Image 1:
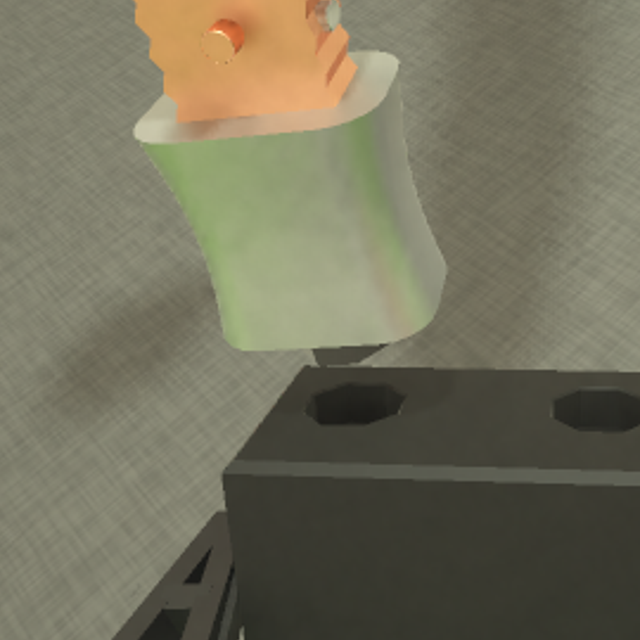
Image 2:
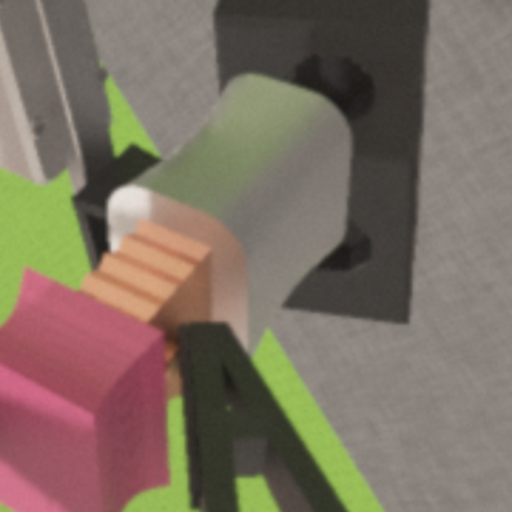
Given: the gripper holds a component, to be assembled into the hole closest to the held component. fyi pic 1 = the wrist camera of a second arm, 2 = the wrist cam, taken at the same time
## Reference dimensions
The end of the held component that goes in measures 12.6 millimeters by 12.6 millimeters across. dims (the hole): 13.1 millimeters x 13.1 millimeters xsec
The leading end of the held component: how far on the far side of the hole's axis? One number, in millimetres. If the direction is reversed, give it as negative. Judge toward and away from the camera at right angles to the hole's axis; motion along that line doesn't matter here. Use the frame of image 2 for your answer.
1
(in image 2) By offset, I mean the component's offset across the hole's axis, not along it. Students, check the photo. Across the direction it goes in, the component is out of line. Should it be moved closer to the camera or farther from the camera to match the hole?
Closer
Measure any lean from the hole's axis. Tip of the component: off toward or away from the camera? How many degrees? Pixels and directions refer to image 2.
Away, 3°
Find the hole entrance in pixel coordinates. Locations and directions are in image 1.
x=354, y=402
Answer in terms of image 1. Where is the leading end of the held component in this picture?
x=349, y=334
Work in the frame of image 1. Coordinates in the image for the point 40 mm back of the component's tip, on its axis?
x=253, y=46
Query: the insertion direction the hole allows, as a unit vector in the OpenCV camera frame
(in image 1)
[0.01, 0.95, 0.32]
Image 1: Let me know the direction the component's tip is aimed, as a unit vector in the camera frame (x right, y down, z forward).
[0.14, 0.79, 0.59]
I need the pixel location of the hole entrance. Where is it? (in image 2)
x=330, y=90
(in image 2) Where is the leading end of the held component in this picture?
x=303, y=141
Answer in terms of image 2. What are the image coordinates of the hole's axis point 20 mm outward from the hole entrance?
x=312, y=181
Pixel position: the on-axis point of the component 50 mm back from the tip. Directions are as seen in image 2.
x=104, y=371
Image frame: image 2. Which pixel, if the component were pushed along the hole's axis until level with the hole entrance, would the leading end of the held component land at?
x=313, y=93
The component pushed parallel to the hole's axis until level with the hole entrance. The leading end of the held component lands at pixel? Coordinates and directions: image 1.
x=355, y=410
